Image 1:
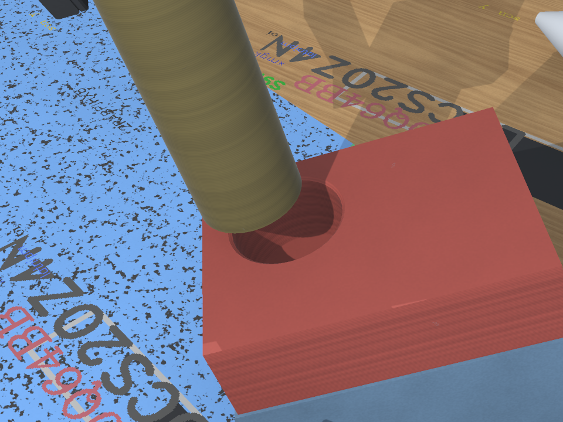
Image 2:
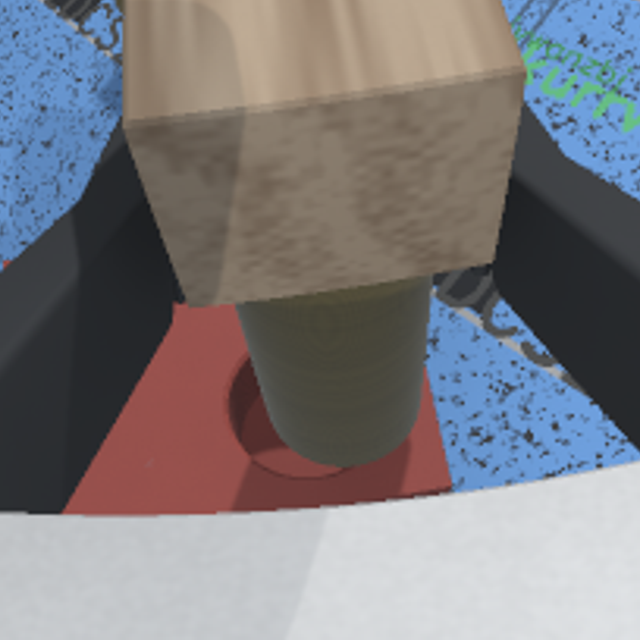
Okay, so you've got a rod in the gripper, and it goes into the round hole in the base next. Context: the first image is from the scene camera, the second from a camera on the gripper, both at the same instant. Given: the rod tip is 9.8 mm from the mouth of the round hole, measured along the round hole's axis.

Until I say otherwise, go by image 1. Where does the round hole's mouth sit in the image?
[285, 217]
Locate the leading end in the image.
[250, 194]
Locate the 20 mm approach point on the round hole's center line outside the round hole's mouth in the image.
[265, 169]
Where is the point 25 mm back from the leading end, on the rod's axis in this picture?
[222, 130]
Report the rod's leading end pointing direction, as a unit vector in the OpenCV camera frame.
[0.29, 0.70, 0.66]
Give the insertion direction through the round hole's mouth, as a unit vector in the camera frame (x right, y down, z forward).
[0.29, 0.70, 0.66]
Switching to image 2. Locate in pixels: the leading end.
[343, 395]
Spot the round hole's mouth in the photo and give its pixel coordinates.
[307, 401]
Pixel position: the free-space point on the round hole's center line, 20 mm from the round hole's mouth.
[300, 369]
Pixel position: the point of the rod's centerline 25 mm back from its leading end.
[339, 351]
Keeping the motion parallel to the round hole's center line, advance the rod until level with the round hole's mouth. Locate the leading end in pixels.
[345, 410]
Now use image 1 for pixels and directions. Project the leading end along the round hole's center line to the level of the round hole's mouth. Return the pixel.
[260, 217]
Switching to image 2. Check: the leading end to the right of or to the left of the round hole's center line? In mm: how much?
7.8 mm right
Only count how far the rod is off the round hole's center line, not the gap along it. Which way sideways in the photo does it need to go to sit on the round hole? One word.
left
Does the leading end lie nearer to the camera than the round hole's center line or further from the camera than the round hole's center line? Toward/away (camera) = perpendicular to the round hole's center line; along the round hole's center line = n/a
Nearer
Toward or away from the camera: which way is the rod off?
Toward the camera
